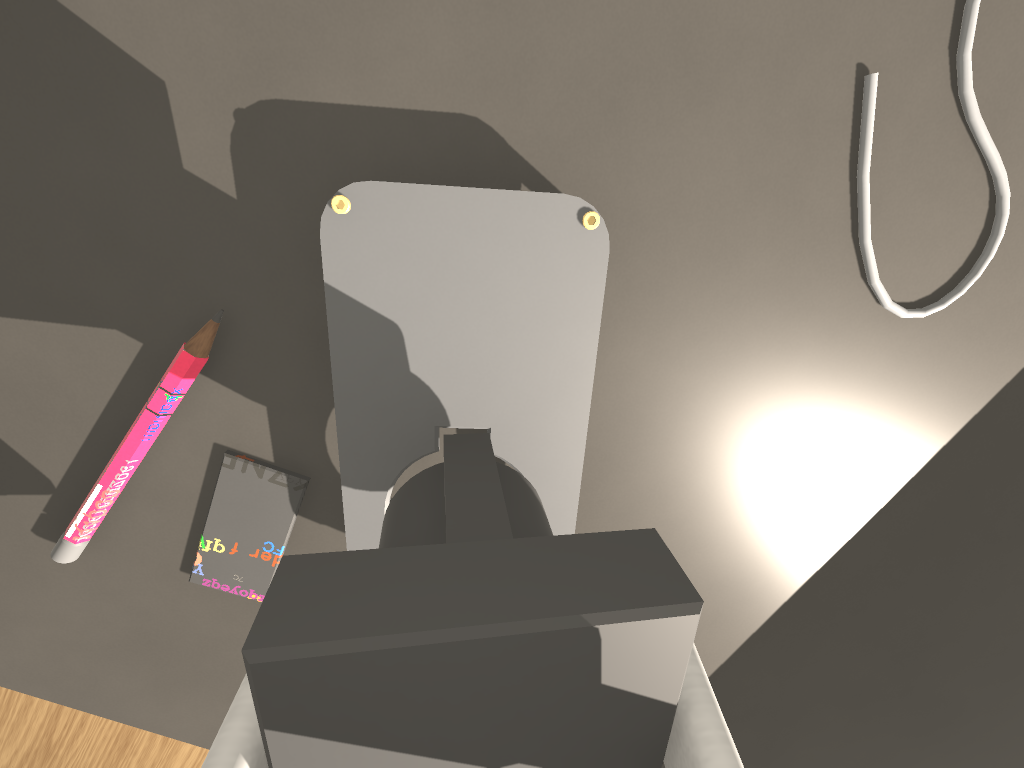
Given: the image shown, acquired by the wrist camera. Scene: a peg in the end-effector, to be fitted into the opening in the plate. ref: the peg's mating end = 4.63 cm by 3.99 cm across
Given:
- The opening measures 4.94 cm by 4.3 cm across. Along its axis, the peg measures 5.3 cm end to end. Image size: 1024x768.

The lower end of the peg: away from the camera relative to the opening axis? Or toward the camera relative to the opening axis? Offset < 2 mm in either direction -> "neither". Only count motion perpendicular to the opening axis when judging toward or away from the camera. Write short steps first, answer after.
Leading end at [465, 528], opening at [461, 514]
Gap along the axis ≈ 20.5 mm
Pushed straight in, it lands at [469, 482]
Its miss has a component of 32.2 px toward the camera
Scale that way ≈ 2.89 px/mm
Offset = 32.2 / 2.89 = 11.1 mm
=> toward
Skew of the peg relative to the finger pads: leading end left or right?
left
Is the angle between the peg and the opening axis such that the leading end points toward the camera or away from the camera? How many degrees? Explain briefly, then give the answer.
If it were straight, the peg would be seen about 38° from end-on
It's seen about 39° from end-on
Its rear end leans 39 - 38 = 1° away from the camera, so its leading end points toward the camera
=> 1° toward
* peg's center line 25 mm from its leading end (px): [473, 611]
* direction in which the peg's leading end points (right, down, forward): [-0.17, -0.36, 0.92]
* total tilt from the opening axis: 7°
